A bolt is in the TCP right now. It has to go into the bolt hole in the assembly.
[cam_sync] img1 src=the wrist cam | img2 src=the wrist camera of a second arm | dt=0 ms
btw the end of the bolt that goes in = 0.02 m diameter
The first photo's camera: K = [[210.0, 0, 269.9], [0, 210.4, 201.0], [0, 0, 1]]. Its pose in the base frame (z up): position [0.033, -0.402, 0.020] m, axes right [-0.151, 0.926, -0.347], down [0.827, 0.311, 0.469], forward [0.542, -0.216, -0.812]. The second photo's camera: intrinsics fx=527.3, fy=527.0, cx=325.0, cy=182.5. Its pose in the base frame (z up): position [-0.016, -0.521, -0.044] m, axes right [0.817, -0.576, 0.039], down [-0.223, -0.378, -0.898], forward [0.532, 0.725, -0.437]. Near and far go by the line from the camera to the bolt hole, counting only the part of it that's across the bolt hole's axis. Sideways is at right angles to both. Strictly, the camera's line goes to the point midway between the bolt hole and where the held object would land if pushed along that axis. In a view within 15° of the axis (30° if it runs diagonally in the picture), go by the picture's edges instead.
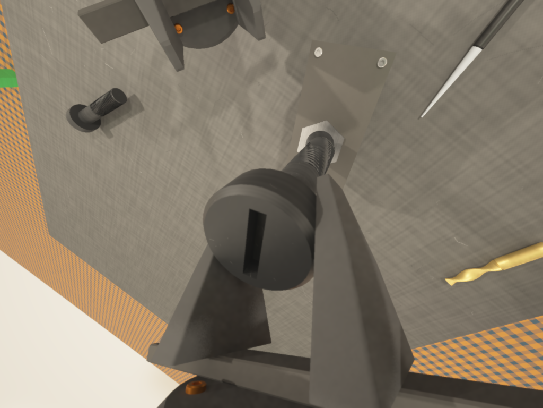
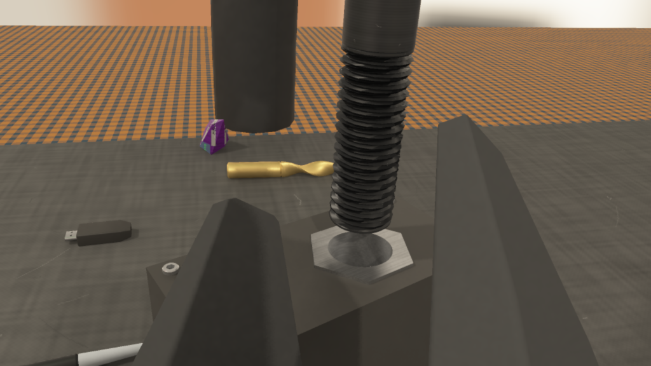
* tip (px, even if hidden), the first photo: [320, 151]
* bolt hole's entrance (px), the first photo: [319, 145]
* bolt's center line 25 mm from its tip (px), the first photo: [312, 162]
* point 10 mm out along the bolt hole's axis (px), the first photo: [317, 148]
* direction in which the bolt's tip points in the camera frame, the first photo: [0.38, -0.46, 0.80]
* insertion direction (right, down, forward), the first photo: [0.35, -0.47, 0.81]
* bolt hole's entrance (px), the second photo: [360, 248]
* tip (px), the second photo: [360, 218]
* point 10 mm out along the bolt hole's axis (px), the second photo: [362, 220]
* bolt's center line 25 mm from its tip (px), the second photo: [367, 144]
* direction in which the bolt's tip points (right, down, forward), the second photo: [-0.06, 0.89, 0.46]
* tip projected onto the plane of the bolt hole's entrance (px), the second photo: [358, 243]
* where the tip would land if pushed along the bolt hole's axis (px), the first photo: [322, 147]
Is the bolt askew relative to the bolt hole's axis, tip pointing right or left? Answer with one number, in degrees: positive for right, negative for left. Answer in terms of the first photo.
2
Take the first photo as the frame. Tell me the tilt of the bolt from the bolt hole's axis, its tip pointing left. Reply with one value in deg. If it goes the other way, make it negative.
-2
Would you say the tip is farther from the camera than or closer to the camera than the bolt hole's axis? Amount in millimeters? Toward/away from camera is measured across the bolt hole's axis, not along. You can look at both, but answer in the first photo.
0.4 mm farther
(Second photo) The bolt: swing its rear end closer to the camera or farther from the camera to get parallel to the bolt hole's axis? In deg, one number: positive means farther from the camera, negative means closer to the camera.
1
